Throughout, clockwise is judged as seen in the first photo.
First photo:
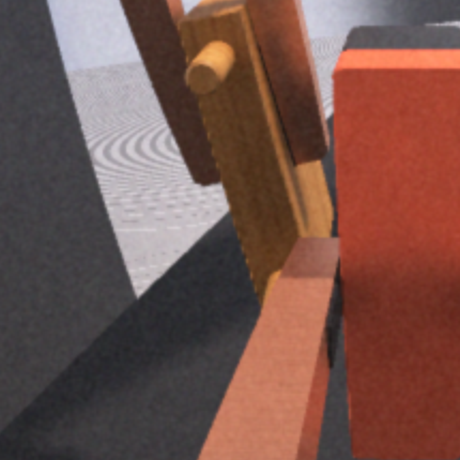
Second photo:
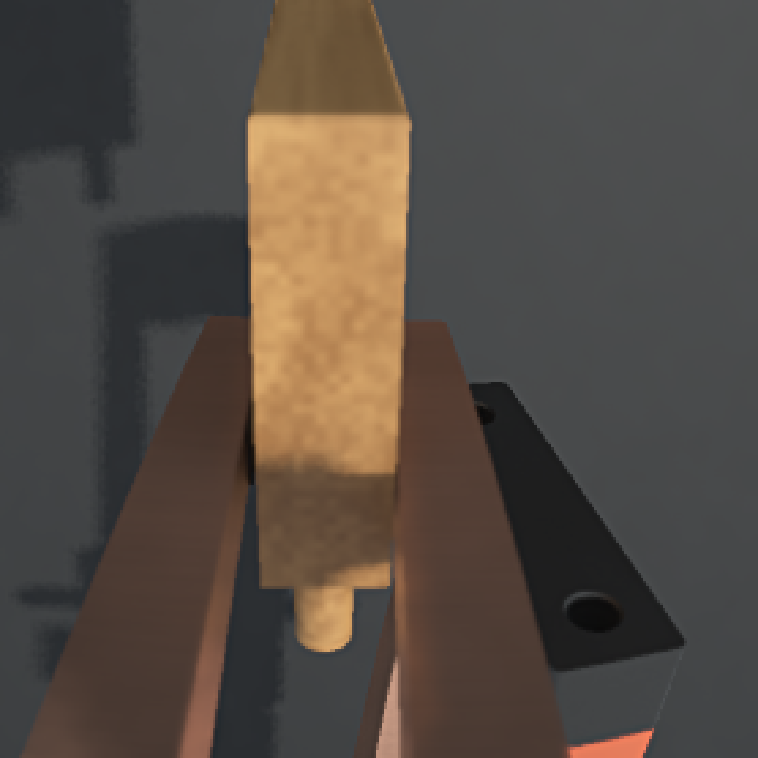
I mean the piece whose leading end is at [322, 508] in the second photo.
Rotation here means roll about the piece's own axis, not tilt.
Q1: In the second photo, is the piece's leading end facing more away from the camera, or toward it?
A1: away
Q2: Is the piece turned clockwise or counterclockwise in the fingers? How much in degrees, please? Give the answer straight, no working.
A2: clockwise, 2 degrees
